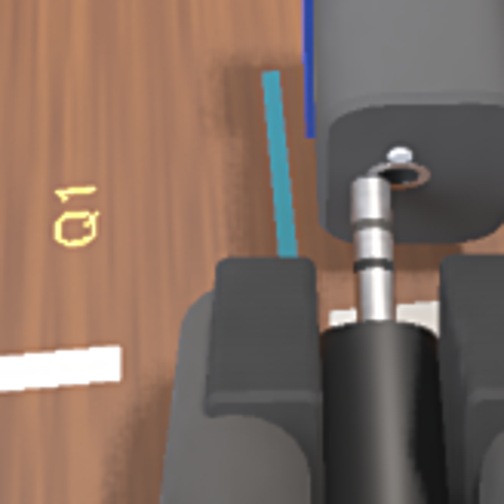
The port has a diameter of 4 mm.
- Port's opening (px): (397,175)
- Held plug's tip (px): (370,179)
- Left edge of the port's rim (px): (375,176)
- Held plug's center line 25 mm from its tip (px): (383,481)
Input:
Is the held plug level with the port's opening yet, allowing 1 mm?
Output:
Yes
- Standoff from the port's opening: 0.2 mm
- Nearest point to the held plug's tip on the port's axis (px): (397,177)
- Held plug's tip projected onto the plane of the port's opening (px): (370,178)
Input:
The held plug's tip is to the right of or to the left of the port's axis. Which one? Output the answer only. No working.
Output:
Left
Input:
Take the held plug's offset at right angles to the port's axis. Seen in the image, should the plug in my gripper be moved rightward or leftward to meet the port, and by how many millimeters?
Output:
Rightward, 2.5 mm
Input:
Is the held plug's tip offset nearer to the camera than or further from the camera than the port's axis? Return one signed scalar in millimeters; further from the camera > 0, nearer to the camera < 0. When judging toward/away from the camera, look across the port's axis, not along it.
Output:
0.3
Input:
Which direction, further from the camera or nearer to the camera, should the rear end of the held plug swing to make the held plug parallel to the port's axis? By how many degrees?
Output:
0°
